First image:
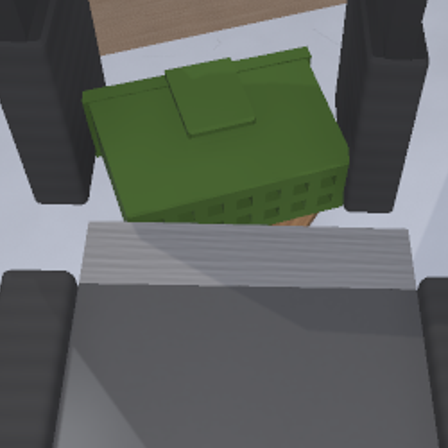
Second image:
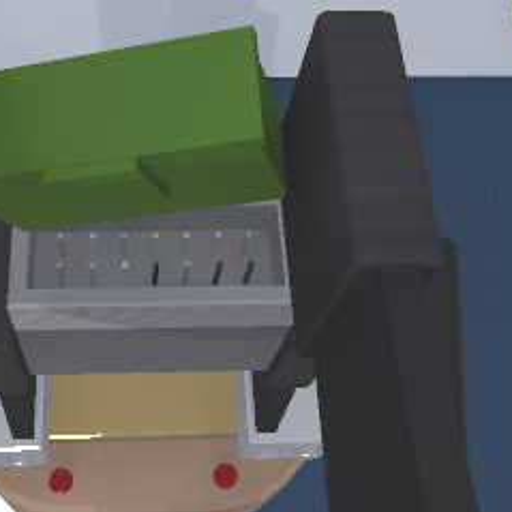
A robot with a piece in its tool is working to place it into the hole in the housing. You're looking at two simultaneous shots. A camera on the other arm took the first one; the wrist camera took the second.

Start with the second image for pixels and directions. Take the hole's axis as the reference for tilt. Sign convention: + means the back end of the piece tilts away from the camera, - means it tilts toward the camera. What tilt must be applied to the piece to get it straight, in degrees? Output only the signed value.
+12
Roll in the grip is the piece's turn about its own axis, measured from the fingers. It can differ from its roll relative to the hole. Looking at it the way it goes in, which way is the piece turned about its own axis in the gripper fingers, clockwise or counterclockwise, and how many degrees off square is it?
2° counterclockwise
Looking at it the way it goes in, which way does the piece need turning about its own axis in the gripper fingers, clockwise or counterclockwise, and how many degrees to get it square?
2° clockwise
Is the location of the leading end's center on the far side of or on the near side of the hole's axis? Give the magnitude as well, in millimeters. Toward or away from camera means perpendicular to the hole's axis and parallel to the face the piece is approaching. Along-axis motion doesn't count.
4 mm to the far side
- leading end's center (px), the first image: [244, 211]
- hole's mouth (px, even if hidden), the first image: [251, 266]
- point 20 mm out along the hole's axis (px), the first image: [252, 156]
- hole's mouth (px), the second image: [156, 245]
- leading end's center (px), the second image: [151, 172]
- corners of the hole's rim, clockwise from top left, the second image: [31, 206], [277, 204], [285, 285], [26, 289]
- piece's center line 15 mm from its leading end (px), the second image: [107, 129]
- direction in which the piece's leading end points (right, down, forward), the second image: [0.26, 0.32, 0.91]
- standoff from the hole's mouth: 13 mm
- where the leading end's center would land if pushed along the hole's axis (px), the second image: [147, 218]
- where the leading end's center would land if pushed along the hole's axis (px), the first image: [243, 285]
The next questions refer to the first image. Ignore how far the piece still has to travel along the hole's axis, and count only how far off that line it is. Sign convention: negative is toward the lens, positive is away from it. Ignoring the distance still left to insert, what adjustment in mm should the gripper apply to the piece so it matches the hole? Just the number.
-4
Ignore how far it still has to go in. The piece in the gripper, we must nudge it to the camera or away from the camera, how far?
To the camera, 4 mm.
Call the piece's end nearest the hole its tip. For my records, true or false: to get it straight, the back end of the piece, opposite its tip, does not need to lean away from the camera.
False
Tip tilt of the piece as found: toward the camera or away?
As found, the tip is tilted 10° away from the camera.
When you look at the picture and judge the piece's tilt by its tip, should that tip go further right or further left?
The tip should go further left.
